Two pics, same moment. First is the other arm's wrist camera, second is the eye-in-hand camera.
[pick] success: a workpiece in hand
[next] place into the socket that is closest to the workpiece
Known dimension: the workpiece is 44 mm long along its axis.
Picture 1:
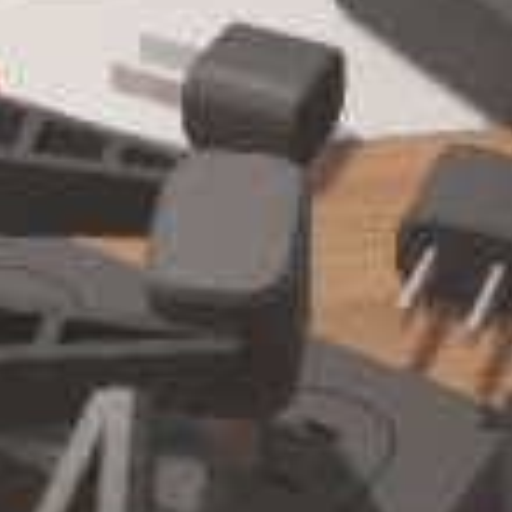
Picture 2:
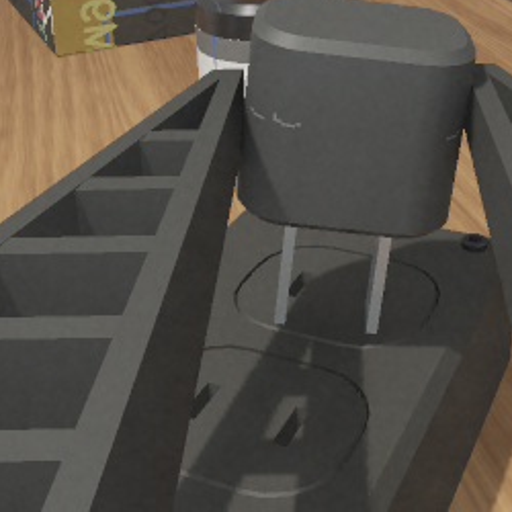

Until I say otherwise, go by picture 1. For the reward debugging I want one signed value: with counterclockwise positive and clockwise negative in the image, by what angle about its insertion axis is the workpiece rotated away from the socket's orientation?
23°

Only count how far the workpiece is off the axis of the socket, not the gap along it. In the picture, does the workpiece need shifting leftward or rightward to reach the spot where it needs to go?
It needs shifting rightward.

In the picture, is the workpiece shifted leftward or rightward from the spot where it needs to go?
It's shifted leftward.

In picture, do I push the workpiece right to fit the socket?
Yes

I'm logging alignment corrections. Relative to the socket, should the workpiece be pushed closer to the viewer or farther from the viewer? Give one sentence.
It should be pushed closer to the viewer.

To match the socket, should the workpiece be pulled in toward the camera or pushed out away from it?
Pulled in

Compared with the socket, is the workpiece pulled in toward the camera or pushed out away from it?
Pushed out

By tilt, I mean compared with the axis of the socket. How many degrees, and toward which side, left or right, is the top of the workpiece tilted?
2 degrees, left

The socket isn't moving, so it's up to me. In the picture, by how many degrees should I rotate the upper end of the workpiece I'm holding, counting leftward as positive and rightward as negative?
-2°

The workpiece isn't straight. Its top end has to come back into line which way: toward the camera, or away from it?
away
